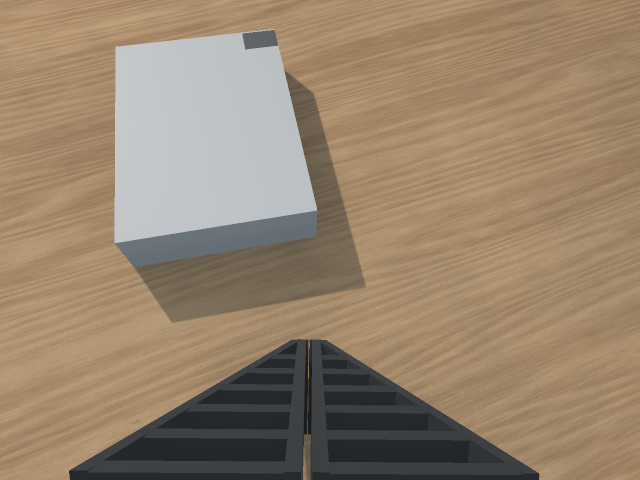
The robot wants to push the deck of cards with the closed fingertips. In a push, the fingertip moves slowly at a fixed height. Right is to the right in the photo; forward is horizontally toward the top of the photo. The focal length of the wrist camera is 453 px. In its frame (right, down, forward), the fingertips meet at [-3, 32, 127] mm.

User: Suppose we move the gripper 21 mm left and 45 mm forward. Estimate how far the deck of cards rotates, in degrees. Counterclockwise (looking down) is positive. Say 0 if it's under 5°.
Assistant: 0

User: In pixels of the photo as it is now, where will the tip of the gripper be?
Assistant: [244, 215]
